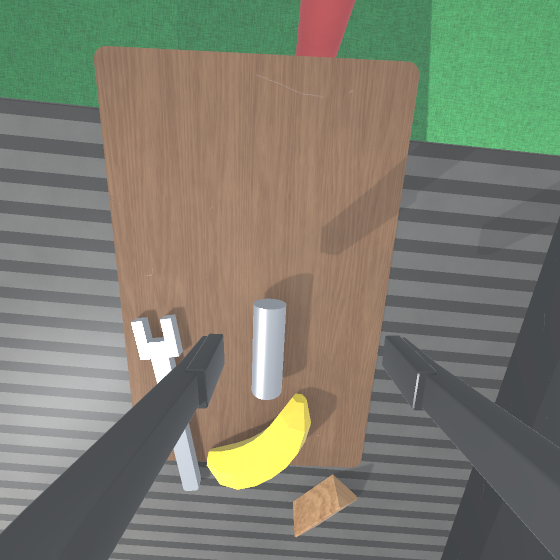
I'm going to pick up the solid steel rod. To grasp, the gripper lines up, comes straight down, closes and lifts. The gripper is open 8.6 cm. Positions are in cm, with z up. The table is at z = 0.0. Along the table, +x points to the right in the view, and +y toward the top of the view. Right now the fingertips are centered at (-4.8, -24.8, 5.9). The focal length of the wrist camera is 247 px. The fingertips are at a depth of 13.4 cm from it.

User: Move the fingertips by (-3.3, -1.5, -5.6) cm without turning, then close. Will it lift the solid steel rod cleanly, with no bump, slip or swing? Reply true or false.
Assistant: true
